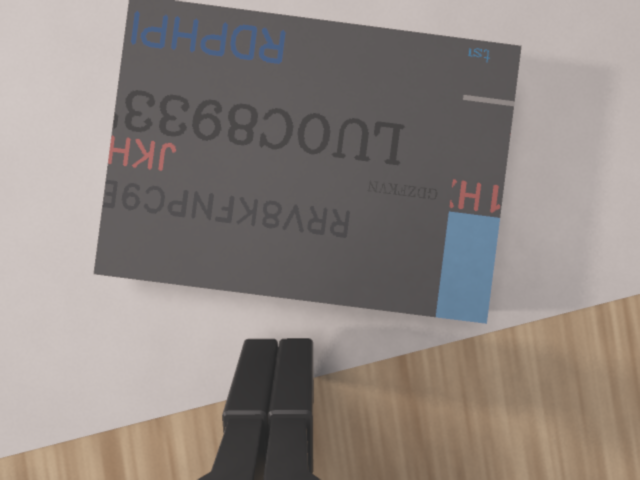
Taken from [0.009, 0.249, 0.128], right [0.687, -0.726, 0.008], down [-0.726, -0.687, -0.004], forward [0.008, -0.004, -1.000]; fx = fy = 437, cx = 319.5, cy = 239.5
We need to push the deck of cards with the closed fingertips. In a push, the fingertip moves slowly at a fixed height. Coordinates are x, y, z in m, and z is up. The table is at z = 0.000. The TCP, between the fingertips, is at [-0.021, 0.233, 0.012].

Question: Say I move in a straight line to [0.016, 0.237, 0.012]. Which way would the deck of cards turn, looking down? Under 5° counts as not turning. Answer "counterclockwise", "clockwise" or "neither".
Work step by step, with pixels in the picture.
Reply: The push goes from [279, 365] to [365, 250].
In the picture, it goes mostly up.
The center of mass is at [309, 166].
The push's line passes right of the center of mass.
Pushing up, right of the center of mass, turns it counterclockwise.
Answer: counterclockwise
